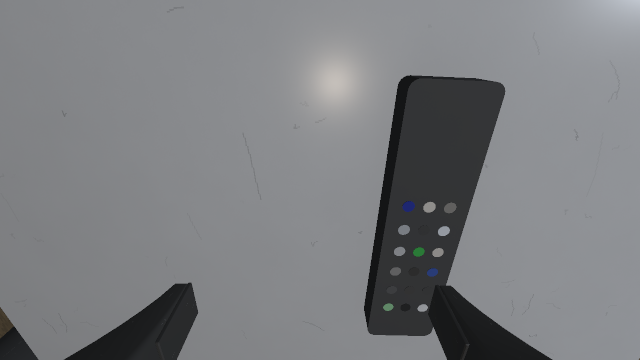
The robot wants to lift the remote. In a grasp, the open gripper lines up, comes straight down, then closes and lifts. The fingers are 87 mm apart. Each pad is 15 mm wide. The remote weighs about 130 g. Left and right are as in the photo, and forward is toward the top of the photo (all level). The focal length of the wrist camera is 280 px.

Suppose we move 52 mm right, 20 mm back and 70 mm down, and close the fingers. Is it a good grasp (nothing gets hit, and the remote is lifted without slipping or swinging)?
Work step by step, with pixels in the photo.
Open fingertips: (329, 231) and (467, 232)
Their height above the table: 12 mm
Way in: clear.
The fingers overlap it by 7 mm from their tips.
Width at the pads: 46 mm
Once gripped, the pads press on it head-on.
Weight: about 130 g
Center of mass: (417, 226), 1 mm horizontally from the middle of where it's gripped
The pads can hold that.
Answer: Yes

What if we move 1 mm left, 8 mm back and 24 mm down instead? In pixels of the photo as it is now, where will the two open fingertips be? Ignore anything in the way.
(217, 268) and (406, 269)

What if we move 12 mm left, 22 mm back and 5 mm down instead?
(181, 326) and (390, 327)

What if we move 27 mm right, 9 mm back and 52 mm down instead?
(284, 233) and (441, 235)

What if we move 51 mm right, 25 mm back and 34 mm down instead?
(330, 278) and (497, 280)

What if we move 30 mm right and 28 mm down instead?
(284, 247) and (472, 249)

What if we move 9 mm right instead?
(218, 297) and (454, 299)
